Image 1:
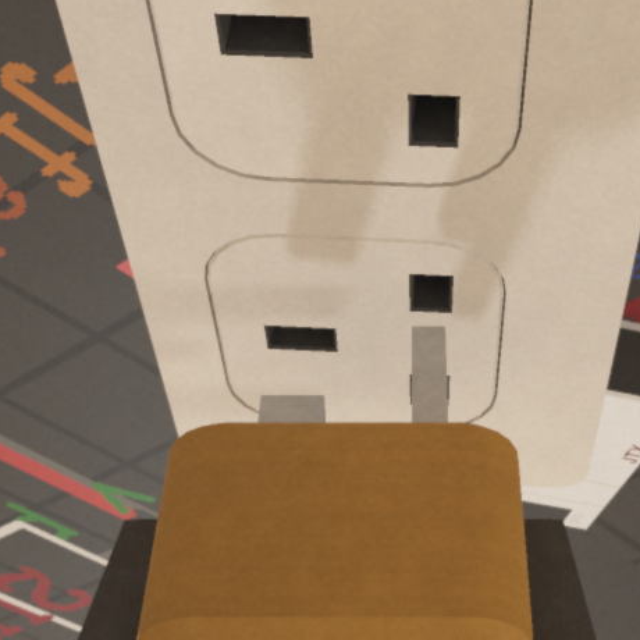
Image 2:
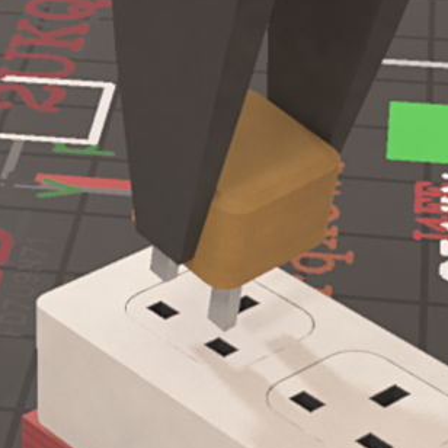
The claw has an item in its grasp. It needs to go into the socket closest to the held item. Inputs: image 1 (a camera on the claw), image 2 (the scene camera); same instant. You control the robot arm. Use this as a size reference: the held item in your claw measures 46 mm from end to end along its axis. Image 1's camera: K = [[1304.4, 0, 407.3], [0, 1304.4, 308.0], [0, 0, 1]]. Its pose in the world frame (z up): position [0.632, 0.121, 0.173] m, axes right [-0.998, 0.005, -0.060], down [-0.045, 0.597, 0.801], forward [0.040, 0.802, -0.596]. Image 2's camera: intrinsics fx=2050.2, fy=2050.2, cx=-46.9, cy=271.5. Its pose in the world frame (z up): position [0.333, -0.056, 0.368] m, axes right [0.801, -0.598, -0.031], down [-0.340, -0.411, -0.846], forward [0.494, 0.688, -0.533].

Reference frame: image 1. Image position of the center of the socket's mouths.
x=358, y=341
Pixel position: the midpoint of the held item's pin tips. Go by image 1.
x=352, y=403
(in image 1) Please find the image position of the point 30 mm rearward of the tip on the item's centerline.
x=344, y=603
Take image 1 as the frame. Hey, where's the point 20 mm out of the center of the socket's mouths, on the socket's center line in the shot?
x=344, y=474
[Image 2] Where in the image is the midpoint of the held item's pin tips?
x=219, y=284
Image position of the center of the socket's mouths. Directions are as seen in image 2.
x=219, y=315
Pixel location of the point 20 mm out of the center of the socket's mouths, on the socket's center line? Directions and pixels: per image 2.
x=222, y=249
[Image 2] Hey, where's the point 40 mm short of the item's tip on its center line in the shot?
x=238, y=162
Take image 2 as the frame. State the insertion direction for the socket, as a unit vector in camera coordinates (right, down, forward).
[0.03, 0.85, 0.53]
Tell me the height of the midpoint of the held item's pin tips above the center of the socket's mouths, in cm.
0.95 cm
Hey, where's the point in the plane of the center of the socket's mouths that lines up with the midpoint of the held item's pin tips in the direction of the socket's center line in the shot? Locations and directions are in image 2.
x=218, y=315
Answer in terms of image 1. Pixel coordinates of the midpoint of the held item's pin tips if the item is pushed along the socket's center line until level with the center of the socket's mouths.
x=358, y=342
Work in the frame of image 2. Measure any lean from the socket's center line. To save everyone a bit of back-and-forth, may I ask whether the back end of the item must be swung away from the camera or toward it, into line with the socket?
Away
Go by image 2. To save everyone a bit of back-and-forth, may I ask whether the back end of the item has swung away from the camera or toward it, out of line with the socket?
Toward
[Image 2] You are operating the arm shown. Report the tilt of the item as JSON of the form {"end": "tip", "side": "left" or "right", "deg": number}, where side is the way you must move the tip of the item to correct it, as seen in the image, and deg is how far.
{"end": "tip", "side": "right", "deg": 5}
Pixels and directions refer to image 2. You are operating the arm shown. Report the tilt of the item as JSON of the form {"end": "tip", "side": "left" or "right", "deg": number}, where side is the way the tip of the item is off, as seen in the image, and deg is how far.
{"end": "tip", "side": "left", "deg": 5}
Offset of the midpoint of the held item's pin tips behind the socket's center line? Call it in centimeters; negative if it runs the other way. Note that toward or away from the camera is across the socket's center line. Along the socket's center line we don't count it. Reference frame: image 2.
0.01
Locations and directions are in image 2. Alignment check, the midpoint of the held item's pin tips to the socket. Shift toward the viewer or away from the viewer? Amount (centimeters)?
Toward, 0.01 cm
